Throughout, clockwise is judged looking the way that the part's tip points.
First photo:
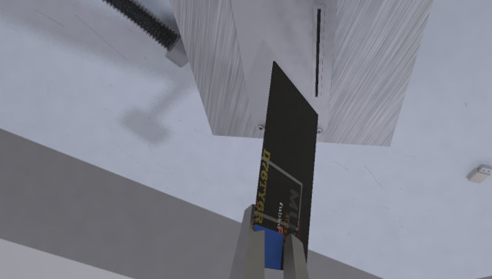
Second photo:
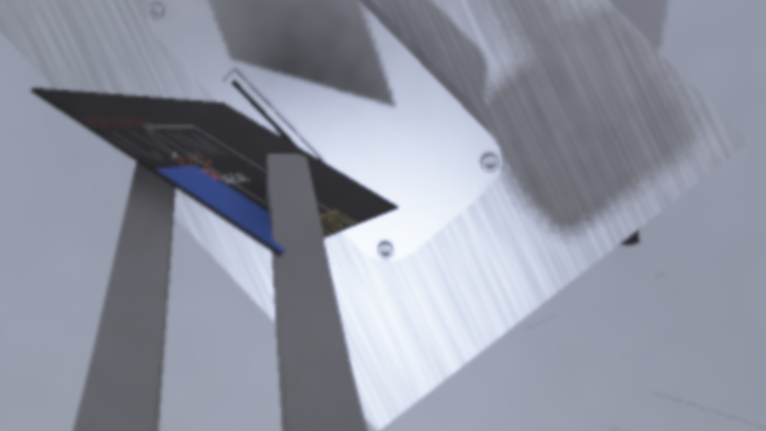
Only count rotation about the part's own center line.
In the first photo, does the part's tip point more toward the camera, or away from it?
Away
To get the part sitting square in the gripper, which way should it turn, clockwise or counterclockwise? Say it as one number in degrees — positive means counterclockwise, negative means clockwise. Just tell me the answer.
28.6
